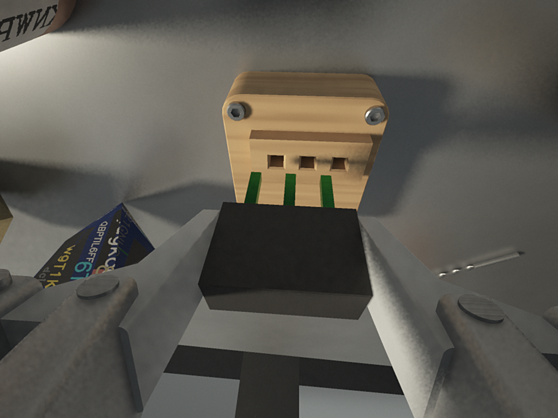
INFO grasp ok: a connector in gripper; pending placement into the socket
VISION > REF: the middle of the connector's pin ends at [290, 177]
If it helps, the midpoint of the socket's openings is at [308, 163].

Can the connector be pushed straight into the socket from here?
No. Move the connector 6 mm right and 2 mm to the far side. Then push it straight in.

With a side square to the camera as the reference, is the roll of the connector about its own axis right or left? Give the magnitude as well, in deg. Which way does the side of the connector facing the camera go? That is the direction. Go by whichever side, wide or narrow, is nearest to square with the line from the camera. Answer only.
0°
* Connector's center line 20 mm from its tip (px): [288, 220]
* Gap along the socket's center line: 10 mm
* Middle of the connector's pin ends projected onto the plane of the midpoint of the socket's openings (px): [291, 160]
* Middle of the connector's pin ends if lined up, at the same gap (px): [308, 181]
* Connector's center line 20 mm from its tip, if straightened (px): [288, 221]
